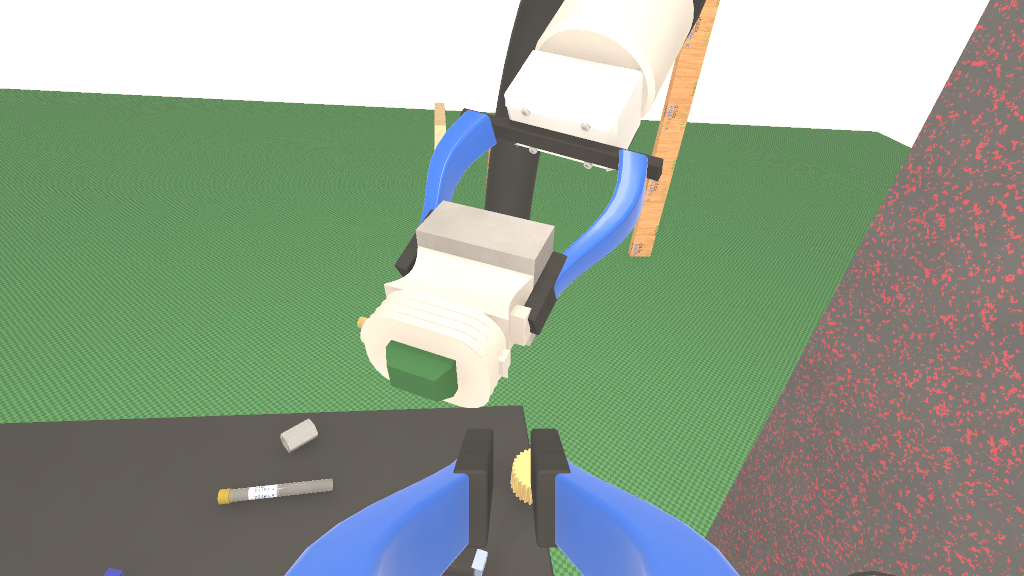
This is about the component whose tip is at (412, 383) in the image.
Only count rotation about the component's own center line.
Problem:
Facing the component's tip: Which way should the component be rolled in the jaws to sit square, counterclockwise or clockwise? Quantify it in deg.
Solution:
Clockwise, 1°
